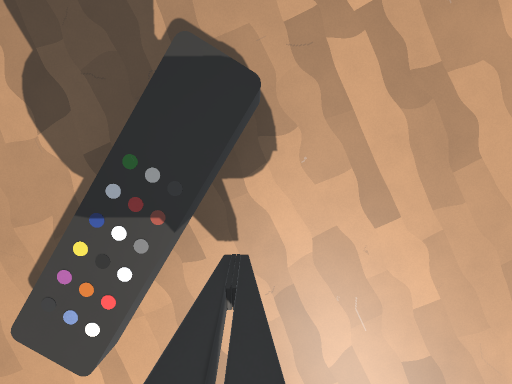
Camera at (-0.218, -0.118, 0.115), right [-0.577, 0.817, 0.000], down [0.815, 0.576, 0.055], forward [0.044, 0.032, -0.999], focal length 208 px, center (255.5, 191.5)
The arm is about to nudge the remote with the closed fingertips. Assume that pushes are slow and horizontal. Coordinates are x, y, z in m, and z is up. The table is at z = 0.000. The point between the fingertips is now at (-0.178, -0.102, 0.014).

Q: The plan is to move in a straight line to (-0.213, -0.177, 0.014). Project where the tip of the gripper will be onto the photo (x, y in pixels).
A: (149, 117)

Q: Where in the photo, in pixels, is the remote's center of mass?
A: (142, 209)

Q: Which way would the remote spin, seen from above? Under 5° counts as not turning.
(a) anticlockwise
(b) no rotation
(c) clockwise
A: a

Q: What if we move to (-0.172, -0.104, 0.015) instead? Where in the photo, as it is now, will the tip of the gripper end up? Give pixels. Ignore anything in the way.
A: (225, 272)

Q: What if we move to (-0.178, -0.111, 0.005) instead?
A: (224, 247)
